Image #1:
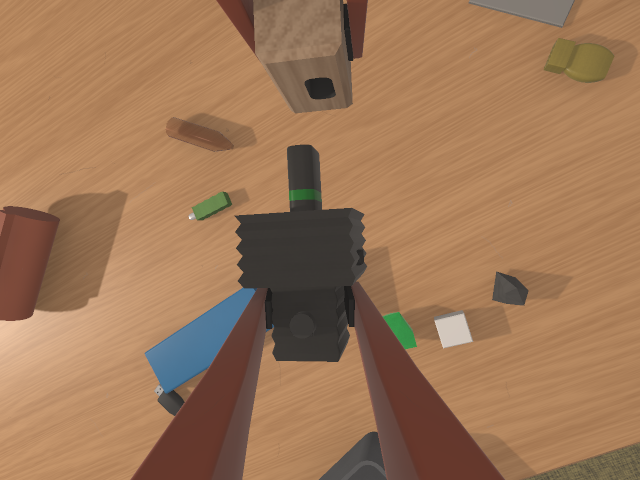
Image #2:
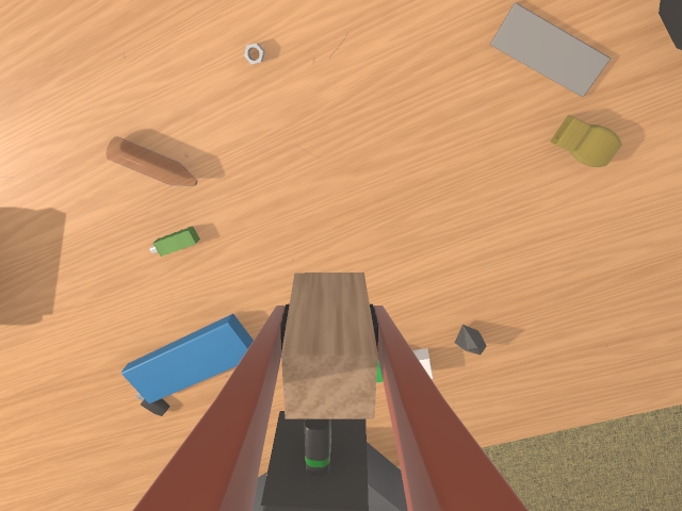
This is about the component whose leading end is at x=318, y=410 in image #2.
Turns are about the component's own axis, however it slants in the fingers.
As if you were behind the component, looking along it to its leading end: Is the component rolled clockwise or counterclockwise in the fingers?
Counterclockwise
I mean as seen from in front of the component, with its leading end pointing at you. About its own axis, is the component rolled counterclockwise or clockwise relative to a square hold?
Clockwise
